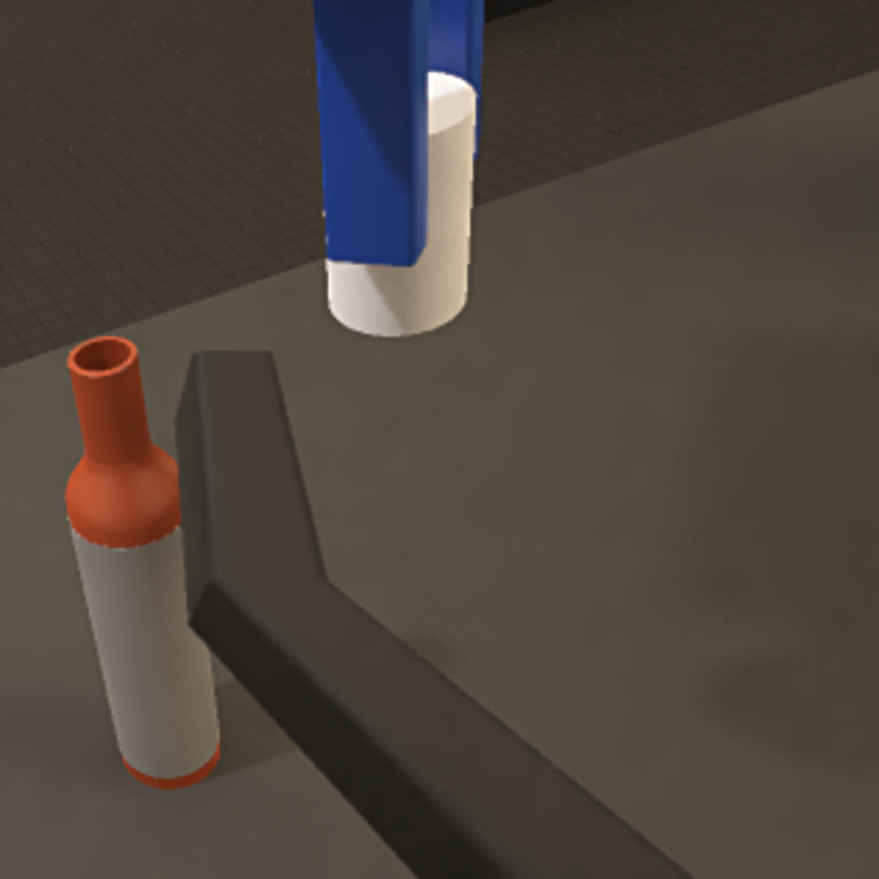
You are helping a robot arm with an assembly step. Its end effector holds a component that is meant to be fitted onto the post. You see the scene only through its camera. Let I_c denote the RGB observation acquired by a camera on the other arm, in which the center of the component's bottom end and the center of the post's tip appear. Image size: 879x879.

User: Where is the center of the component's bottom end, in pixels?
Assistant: [396, 298]
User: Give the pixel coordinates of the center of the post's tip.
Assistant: [102, 355]
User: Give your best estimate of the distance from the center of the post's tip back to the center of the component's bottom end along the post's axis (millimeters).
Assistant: 14.5 mm
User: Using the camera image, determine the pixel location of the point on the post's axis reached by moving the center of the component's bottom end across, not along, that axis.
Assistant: [87, 271]
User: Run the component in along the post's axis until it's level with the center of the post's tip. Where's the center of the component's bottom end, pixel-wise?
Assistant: [394, 392]
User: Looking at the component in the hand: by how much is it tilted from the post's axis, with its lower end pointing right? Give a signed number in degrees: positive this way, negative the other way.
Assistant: 2
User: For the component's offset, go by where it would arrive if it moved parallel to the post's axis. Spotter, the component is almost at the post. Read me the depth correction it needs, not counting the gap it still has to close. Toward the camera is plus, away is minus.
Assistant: -16.4 mm
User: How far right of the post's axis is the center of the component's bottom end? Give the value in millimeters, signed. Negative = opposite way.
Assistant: 40.3
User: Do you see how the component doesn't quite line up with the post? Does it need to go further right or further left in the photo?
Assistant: It needs to go further left.
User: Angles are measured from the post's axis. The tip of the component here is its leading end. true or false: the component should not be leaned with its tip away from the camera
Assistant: true
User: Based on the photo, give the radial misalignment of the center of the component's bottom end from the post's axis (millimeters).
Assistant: 43.6 mm
